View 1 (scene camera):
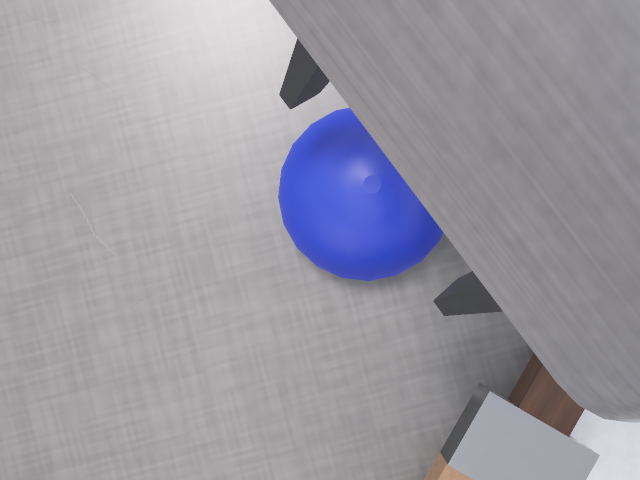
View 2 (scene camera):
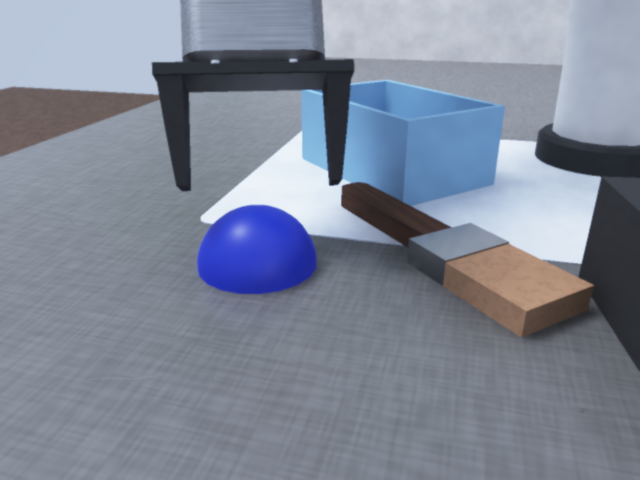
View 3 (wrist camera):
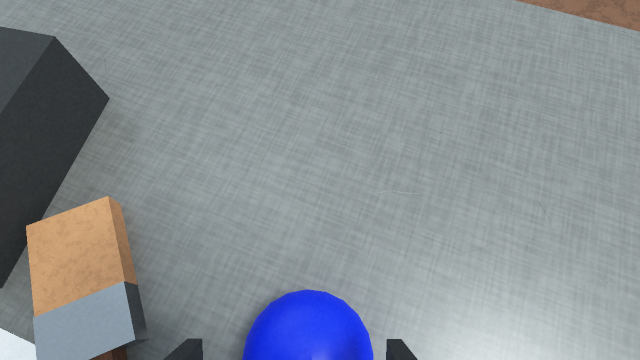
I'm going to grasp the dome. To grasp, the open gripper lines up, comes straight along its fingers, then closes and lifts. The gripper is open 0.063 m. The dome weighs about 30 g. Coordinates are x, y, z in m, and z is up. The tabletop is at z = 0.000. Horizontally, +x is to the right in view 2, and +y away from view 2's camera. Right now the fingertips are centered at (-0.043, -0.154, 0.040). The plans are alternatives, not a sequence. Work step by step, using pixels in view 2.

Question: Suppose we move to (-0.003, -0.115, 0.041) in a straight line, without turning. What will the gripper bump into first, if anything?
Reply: Path of the gripper's tip: (260, 186) to (344, 159)
Height above the table: 0.040 m to 0.041 m
Nothing is in the way.
Answer: Nothing

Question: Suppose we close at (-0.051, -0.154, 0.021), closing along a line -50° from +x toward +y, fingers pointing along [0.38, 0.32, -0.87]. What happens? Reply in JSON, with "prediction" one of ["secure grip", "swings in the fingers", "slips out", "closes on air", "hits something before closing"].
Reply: Open fingertips: (210, 206) and (285, 249)
Their height above the table: 0.021 m
Way in: clear.
The fingers overlap it by 0.008 m from their tips.
They meet a corner or a slope.
That's too steep for friction to hold.
Answer: {"prediction": "slips out"}

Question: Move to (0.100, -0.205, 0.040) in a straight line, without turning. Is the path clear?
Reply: Path of the gripper's tip: (260, 186) to (637, 233)
Height above the table: 0.040 m to 0.040 m
After 0.113 m, a finger hits the plastic block at (624, 197).
Answer: No.
